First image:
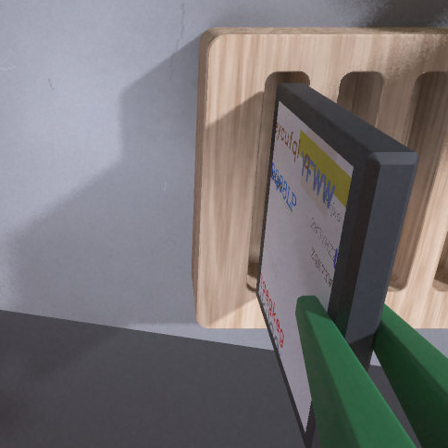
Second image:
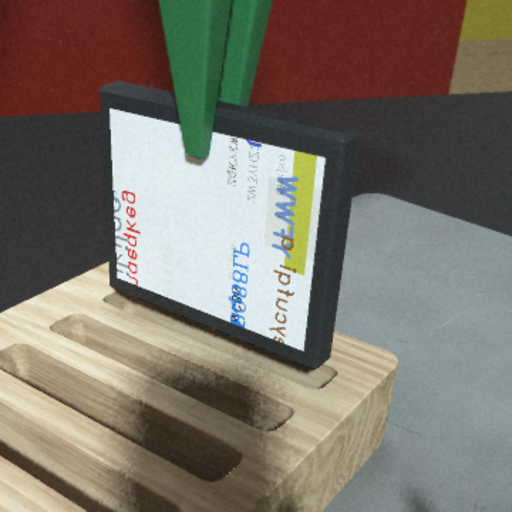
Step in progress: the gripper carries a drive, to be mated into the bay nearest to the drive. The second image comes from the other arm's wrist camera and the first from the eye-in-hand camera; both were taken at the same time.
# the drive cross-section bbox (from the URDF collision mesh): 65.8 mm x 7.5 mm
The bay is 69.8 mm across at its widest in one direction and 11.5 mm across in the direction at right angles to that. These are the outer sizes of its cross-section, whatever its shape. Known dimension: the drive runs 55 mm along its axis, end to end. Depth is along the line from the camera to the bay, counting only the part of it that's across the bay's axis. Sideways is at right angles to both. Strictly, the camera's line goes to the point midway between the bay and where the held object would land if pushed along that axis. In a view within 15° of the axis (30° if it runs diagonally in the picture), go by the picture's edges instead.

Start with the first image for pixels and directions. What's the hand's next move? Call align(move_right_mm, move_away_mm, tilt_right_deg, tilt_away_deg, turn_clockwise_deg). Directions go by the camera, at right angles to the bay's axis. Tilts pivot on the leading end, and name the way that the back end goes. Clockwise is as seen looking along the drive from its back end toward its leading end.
align(0.0, 0.0, 0, 0, 0)
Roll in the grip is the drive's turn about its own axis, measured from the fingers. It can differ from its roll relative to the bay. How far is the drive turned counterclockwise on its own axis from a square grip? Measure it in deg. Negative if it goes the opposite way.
0
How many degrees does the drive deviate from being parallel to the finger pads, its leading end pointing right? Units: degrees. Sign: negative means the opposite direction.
0
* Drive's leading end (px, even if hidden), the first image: (277, 197)
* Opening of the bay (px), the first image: (274, 193)
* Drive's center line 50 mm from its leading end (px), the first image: (347, 318)
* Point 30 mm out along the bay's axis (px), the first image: (307, 249)
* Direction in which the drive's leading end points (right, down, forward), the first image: [0.00, -0.38, 0.93]
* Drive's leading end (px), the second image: (211, 322)
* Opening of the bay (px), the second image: (210, 331)
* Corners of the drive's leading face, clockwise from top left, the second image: (114, 289), (127, 283), (324, 361), (313, 370)
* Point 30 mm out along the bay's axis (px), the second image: (214, 223)
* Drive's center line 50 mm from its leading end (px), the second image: (217, 126)
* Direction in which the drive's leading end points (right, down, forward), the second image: [-0.02, 0.85, 0.53]
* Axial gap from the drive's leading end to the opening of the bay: 2.7 mm
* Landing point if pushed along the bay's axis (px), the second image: (210, 331)
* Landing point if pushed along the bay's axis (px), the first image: (274, 193)
